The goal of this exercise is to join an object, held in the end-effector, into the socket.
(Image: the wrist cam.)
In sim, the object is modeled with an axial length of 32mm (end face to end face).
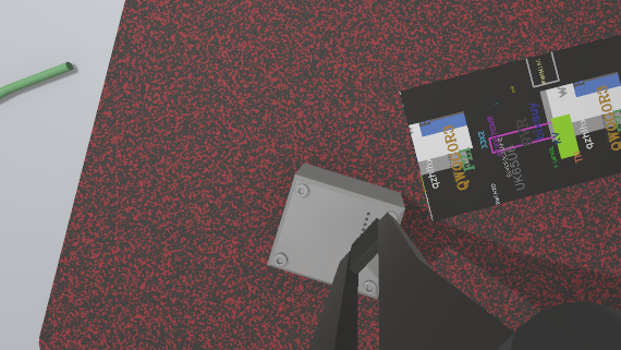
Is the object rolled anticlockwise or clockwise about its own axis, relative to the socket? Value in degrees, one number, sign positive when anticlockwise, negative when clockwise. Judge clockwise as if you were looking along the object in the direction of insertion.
-26.8
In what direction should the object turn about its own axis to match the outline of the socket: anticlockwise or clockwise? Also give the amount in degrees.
anticlockwise, 26.8 degrees
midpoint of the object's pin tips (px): (366, 229)
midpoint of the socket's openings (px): (364, 227)
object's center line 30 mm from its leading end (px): (367, 255)
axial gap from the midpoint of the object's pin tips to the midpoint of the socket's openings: 1.4 mm
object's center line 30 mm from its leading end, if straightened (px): (366, 258)
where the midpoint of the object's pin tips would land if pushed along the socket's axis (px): (366, 227)
